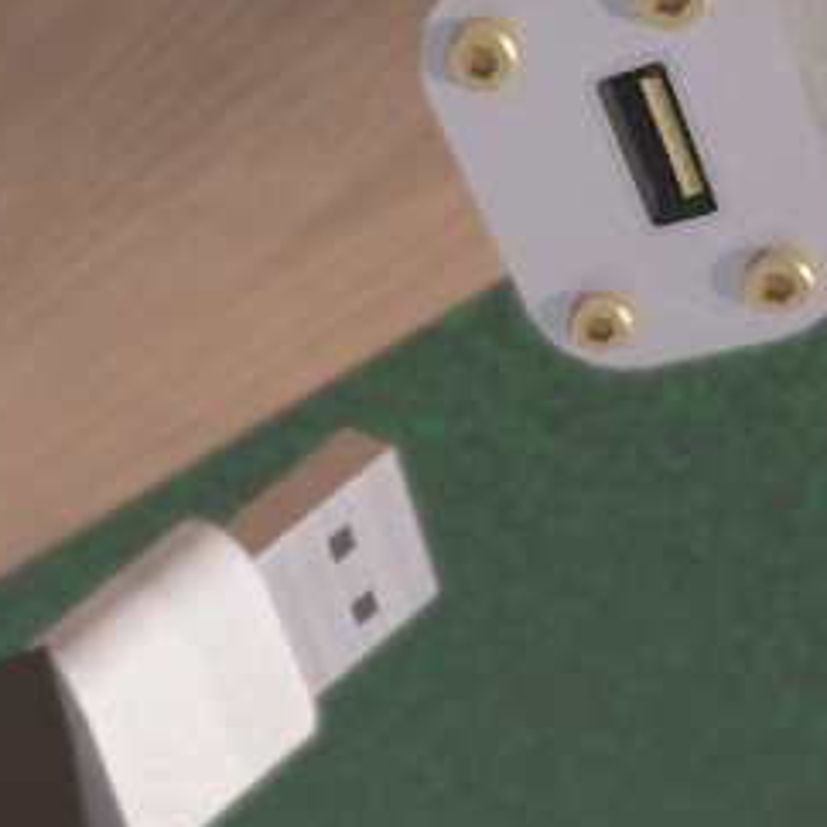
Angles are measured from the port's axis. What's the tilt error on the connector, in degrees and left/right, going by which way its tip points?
26° right

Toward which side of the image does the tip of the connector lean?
Right

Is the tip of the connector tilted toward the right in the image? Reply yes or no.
yes

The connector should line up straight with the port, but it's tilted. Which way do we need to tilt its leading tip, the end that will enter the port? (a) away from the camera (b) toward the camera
a

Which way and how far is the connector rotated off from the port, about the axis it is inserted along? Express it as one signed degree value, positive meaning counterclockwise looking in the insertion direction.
-10°

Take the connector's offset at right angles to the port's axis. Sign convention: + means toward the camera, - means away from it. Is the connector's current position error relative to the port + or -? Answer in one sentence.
The error is -.

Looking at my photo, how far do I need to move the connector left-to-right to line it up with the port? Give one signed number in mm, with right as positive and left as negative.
+7 mm
